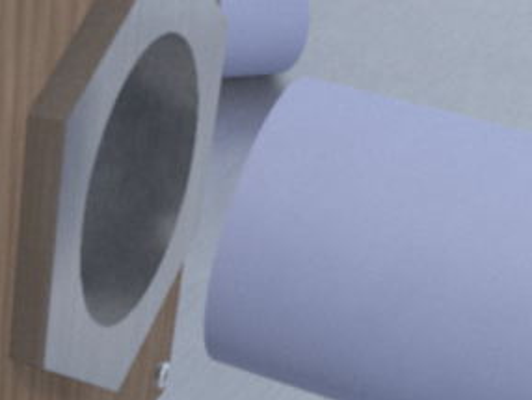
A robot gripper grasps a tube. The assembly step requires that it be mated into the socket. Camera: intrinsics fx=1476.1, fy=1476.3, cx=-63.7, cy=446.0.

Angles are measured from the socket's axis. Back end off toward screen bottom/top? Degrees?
Toward screen bottom, 3°
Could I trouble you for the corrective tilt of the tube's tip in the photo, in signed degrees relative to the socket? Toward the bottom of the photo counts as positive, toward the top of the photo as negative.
+3°
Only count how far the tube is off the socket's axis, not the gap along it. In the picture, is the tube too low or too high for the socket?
It's too low in the picture.
